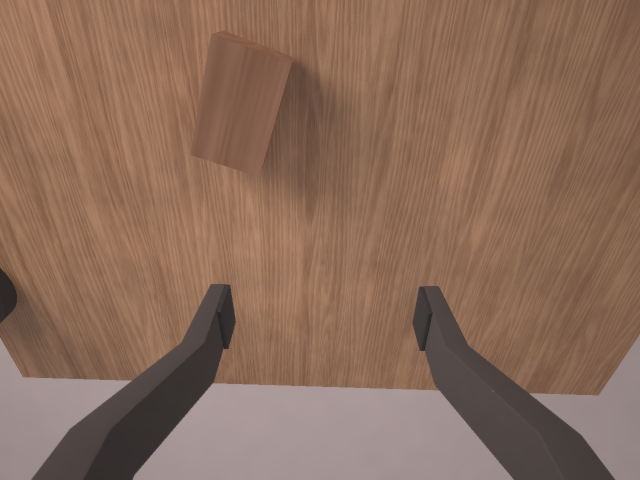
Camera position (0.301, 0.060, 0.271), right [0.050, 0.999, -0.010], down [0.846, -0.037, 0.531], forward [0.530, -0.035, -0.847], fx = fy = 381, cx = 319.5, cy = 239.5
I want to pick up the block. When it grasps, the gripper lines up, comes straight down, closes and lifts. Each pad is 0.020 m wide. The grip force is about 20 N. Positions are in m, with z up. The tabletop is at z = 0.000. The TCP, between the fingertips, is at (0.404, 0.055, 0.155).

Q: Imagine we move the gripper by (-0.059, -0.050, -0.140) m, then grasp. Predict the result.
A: It's held firmly, and lifts cleanly.

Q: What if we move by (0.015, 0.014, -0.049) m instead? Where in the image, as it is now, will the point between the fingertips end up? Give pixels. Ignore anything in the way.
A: (351, 262)

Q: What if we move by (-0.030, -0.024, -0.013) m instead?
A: (259, 226)

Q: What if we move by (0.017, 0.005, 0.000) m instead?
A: (337, 335)

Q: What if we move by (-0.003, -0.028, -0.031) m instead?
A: (263, 255)
